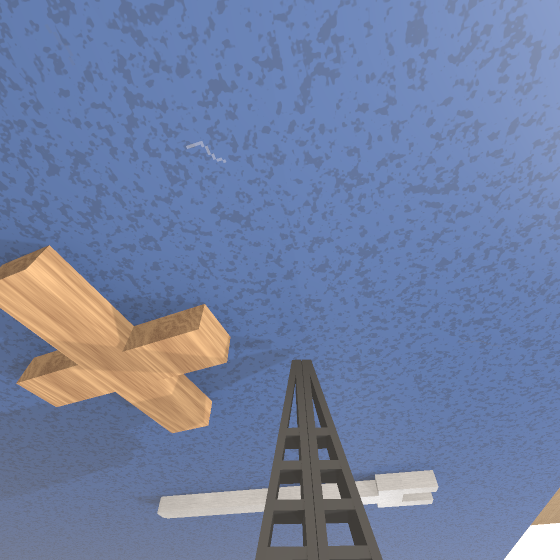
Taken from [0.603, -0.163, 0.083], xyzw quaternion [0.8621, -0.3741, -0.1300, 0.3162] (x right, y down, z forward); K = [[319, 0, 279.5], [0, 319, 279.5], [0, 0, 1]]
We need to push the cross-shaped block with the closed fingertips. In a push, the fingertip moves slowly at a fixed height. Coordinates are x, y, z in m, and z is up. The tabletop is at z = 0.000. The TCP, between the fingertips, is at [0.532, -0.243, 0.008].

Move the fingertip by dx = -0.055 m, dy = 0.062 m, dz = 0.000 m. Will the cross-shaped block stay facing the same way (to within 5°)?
Yes.

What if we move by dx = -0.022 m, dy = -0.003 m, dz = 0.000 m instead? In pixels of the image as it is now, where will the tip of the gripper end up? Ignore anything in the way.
[269, 389]
